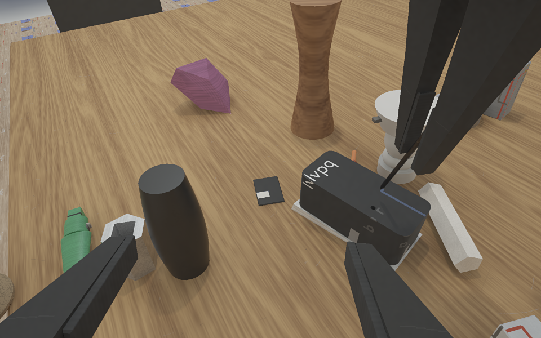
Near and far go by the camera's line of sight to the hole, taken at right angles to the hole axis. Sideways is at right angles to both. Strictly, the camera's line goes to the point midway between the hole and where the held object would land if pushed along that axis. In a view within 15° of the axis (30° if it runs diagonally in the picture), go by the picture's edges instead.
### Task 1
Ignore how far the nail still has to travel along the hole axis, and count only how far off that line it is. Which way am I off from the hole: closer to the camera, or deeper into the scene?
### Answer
Deeper into the scene.

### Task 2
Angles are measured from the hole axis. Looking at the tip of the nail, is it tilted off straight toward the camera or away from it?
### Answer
Away

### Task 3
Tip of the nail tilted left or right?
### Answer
Left
